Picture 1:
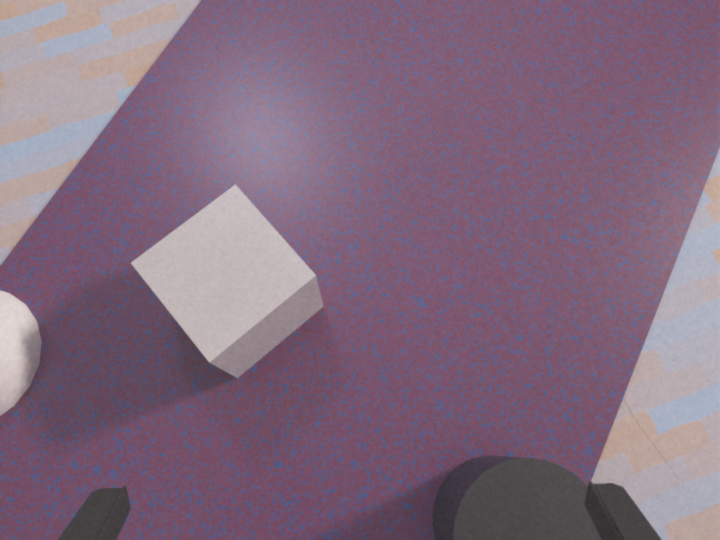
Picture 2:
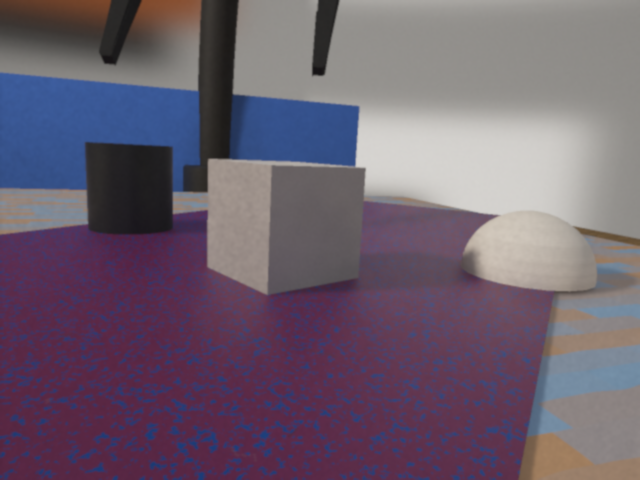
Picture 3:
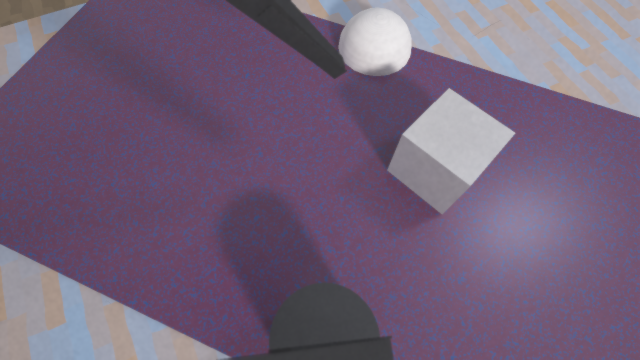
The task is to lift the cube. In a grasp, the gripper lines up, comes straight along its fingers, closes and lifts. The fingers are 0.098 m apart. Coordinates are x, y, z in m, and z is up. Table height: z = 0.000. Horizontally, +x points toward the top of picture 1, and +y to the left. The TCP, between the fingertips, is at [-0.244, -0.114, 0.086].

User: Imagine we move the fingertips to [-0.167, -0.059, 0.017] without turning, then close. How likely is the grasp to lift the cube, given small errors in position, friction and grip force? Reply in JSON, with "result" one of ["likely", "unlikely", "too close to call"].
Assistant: {"result": "likely"}
